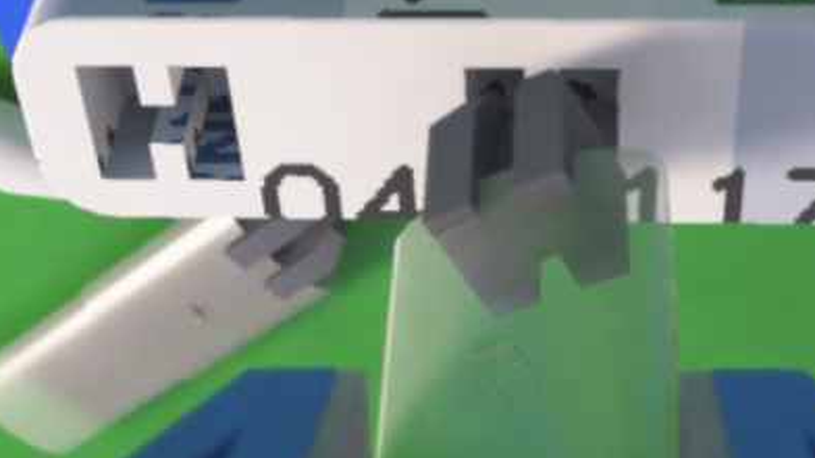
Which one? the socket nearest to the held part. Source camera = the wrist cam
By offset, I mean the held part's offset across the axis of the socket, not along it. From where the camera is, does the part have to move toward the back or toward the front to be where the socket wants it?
back

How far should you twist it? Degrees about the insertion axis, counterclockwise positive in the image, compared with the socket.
-26

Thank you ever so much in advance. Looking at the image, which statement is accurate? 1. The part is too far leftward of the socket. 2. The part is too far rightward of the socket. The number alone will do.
1
